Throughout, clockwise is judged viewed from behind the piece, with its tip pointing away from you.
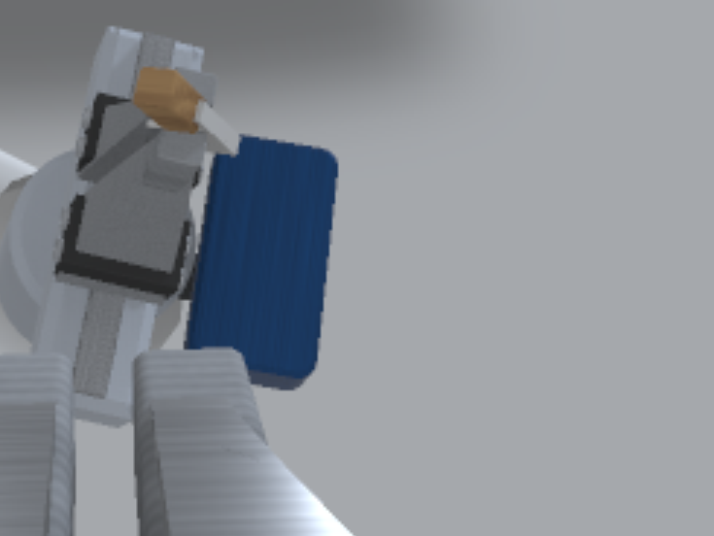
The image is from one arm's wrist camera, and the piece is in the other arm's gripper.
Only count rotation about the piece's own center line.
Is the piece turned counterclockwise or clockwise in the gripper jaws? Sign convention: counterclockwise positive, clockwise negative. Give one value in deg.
4
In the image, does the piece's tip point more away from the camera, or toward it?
Toward
